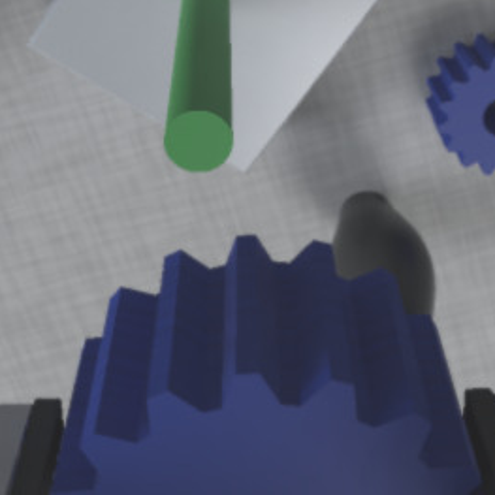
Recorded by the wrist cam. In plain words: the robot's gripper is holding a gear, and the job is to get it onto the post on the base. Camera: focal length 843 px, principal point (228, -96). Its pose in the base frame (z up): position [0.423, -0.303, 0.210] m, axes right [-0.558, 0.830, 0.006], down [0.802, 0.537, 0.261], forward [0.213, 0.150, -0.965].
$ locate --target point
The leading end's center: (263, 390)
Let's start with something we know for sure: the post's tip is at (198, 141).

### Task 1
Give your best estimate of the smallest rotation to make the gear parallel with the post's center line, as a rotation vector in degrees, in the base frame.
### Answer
[0, -2, 0]
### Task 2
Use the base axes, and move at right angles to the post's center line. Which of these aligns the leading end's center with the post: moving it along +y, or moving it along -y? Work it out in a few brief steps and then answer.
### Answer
Move right ≈ -7.6 mm, along [-0.56, 0.83, 0.00]
Move farther from the camera ≈ 6.8 mm, along [0.83, 0.56, 0.00]
y: -7.6 × 0.83 + 6.8 × 0.56 = -2.5 mm
So: -y
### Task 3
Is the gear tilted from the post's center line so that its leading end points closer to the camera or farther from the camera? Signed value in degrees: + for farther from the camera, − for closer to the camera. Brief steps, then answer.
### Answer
Leading end at (263, 390)
10 mm back along its center line: (266, 493)
If it were straight, that would be at (268, 490)
The difference has a component of 3.2 px farther from the camera
At about 9.64 px/mm, that's 3.2 / 9.64 = 0.3 mm
Its tail end leans asin(0.3 / 10) = 2° that way, so its leading end points closer to the camera
So: -2
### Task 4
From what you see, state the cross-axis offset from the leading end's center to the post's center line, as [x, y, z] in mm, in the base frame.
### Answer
[9.8, -2.6, 0.0]
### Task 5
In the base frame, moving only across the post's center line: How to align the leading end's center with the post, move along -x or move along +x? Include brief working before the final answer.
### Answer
Move right ≈ -7.6 mm, along [-0.56, 0.83, 0.00]
Move farther from the camera ≈ 6.8 mm, along [0.83, 0.56, 0.00]
x: -7.6 × -0.56 + 6.8 × 0.83 = 9.9 mm
So: +x
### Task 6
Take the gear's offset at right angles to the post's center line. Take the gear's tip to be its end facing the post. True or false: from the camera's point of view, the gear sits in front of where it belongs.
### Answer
True
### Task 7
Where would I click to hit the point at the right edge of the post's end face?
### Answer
(233, 141)
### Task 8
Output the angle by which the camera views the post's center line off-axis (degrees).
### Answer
31
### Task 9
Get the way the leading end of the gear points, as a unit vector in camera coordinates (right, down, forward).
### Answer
[0.01, -0.29, 0.96]
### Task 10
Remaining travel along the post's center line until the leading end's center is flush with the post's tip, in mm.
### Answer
54.5 mm
